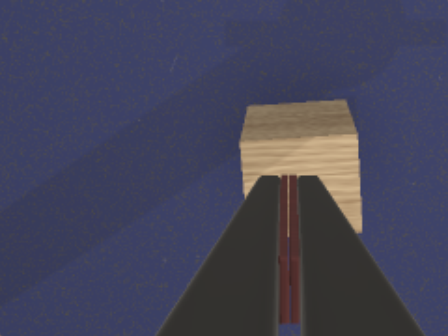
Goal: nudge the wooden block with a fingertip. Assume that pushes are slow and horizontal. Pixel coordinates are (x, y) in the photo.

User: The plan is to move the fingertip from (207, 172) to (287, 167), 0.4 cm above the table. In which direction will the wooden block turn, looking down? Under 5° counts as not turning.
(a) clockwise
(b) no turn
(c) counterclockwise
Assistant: c
